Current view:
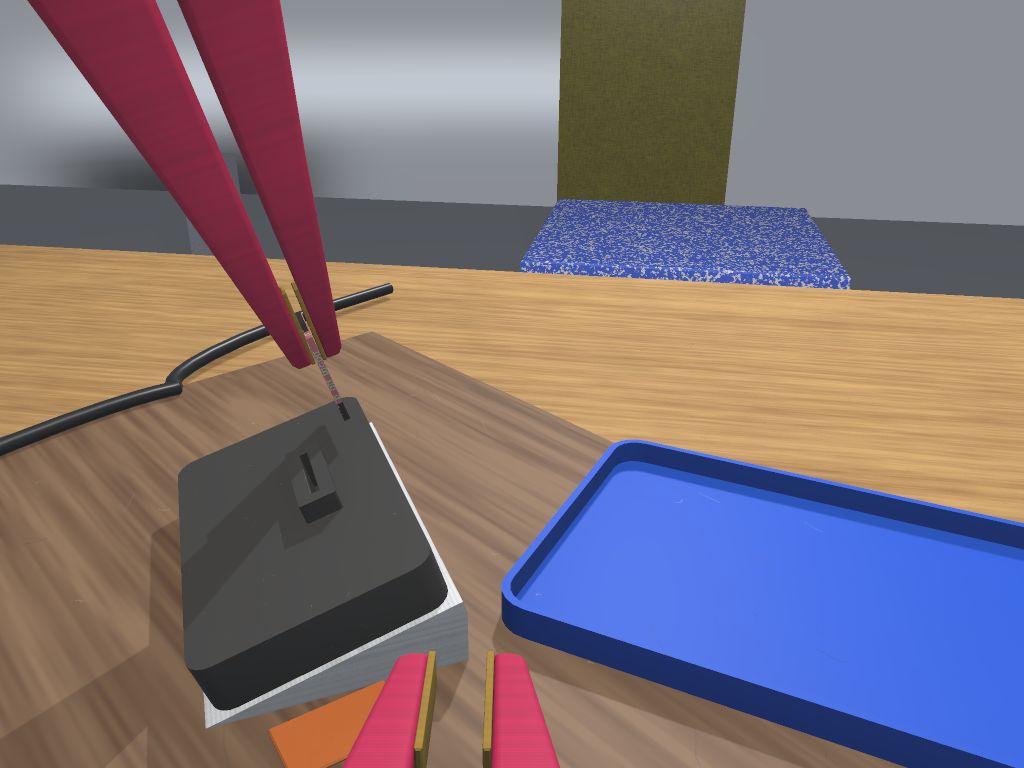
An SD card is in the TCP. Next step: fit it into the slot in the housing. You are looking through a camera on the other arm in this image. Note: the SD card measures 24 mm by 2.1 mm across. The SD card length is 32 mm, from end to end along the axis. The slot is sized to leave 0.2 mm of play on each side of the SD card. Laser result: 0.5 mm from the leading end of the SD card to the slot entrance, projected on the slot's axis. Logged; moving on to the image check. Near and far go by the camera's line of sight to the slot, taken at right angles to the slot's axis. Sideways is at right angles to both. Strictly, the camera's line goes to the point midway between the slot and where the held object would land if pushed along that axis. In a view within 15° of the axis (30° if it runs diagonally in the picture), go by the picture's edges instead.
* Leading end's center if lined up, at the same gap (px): (307, 470)
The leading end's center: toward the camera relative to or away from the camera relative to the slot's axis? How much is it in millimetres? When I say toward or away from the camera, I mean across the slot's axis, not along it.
32.1 mm away
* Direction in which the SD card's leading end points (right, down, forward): [0.27, 0.81, 0.51]
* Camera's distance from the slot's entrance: 26.2 cm
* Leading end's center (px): (340, 404)
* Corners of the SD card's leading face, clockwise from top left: (331, 391), (336, 388), (350, 418), (344, 421)
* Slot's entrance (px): (308, 471)
